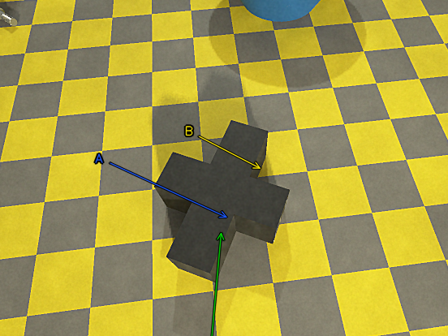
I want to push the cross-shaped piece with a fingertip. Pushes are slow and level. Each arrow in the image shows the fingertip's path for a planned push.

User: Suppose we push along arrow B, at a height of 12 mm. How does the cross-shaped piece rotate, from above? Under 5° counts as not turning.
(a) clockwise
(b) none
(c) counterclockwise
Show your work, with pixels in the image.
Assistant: The push goes from (198, 136) to (259, 168).
In the image, it goes mostly right.
The center of mass is at (223, 198).
The push's line passes above the center of mass.
Pushing right, above the center of mass, turns it clockwise.
Answer: a
